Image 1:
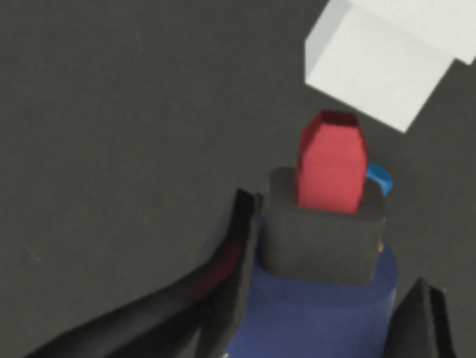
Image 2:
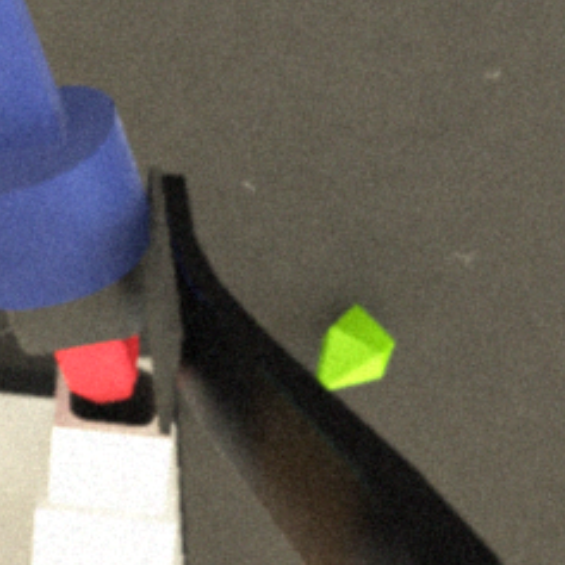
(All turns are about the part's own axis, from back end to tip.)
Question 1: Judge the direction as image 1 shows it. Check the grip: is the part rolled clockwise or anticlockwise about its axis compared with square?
anticlockwise

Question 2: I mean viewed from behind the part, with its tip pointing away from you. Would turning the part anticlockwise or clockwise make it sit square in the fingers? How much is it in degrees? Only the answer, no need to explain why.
5 degrees anticlockwise

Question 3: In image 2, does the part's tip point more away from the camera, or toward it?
away

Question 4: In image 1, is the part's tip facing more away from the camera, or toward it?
toward
